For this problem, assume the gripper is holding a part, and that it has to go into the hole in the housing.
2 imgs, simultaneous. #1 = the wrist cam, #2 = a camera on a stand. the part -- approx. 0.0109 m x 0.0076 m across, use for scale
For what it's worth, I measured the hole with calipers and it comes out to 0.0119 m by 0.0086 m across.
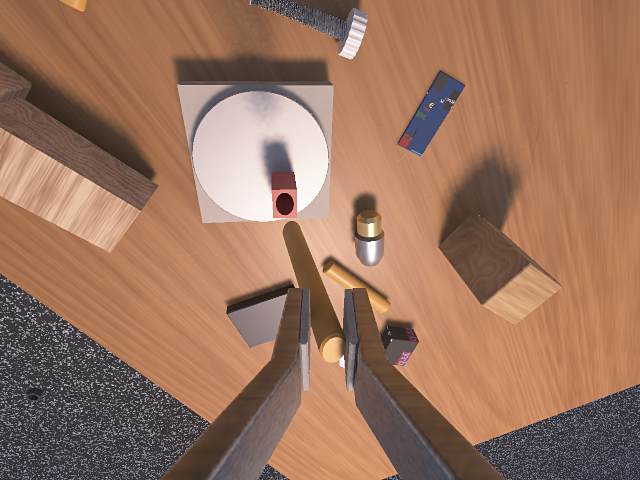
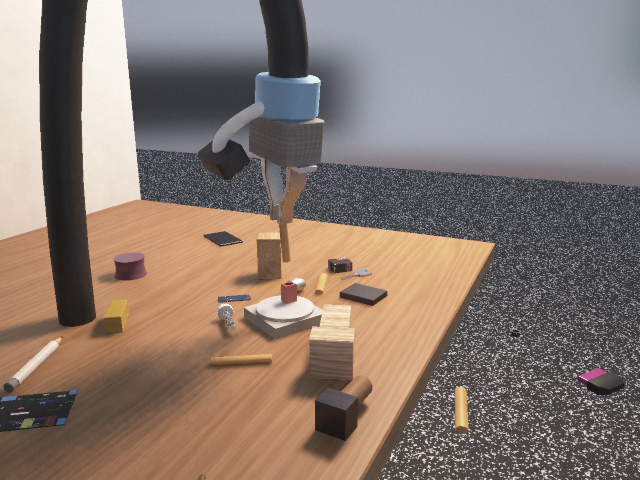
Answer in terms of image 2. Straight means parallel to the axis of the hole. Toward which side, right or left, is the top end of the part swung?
left
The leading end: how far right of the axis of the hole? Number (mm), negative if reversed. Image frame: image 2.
-1.9
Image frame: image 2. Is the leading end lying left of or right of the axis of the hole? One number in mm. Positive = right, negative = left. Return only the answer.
-1.9
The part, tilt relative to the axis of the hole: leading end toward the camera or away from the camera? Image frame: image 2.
Toward
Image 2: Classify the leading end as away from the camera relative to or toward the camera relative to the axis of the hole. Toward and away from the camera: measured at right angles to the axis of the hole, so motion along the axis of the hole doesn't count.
Away
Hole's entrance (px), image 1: (284, 204)
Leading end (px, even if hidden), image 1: (291, 231)
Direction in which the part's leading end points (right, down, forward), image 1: [-0.25, -0.51, 0.82]
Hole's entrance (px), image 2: (288, 283)
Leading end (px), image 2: (286, 261)
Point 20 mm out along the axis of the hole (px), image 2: (288, 268)
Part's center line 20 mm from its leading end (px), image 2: (285, 245)
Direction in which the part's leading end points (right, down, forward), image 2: [0.08, 0.98, 0.20]
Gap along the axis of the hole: 27.8 mm
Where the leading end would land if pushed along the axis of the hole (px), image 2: (287, 283)
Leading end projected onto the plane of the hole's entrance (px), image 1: (288, 202)
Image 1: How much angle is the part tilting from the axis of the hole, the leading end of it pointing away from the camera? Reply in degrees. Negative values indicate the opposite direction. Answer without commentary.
0
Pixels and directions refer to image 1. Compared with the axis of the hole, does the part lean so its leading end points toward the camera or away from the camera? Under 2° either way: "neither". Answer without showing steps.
neither
